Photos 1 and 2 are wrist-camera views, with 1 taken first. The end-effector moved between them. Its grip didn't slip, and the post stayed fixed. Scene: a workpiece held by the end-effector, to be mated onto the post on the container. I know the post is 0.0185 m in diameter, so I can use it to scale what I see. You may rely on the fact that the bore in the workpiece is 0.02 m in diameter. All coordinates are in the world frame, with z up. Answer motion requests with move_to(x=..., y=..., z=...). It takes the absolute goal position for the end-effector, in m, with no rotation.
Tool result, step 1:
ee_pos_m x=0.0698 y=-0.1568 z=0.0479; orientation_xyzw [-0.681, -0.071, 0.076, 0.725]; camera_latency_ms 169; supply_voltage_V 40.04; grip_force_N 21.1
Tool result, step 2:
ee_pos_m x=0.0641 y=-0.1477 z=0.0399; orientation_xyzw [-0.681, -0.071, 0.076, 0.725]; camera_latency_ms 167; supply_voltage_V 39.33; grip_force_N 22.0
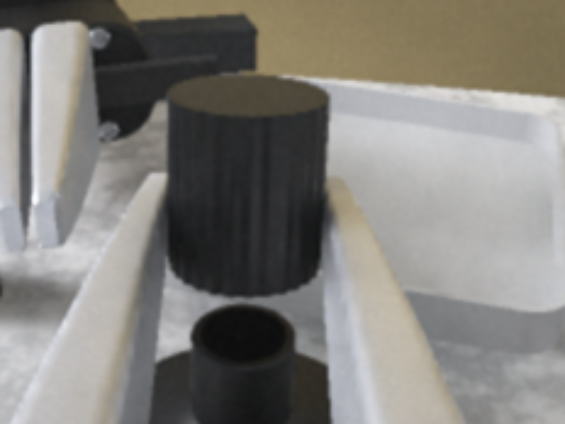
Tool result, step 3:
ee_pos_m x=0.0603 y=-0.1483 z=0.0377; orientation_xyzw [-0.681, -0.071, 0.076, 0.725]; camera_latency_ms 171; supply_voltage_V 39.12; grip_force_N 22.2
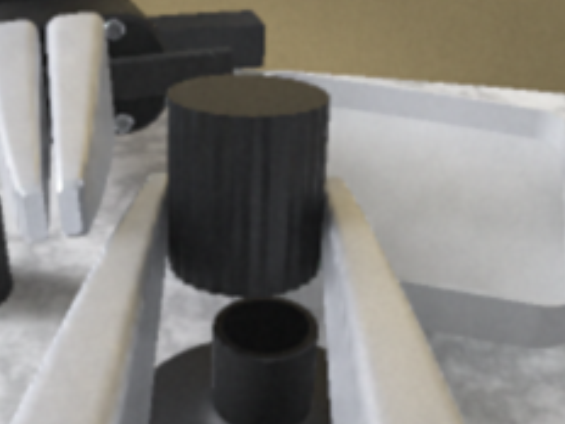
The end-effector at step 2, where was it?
x=0.0641 y=-0.1477 z=0.0399
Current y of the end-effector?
-0.1483
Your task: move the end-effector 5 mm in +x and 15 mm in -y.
move_to(x=0.0653, y=-0.1633, z=0.0377)
